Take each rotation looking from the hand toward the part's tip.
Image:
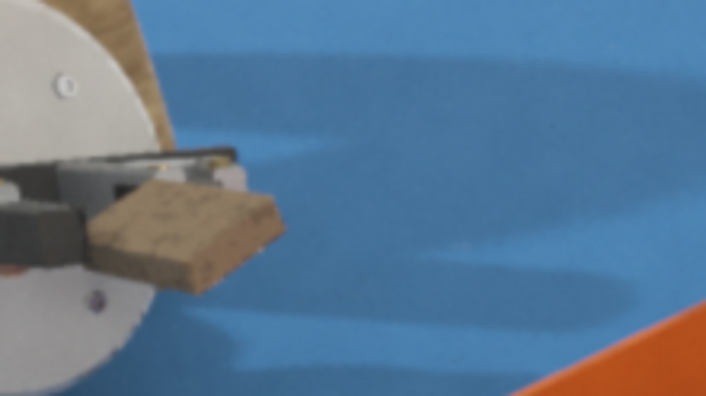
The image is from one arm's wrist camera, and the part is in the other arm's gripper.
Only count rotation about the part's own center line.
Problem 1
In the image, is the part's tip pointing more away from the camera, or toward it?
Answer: toward
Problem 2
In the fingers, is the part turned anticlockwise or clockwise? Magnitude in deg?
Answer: 24° clockwise
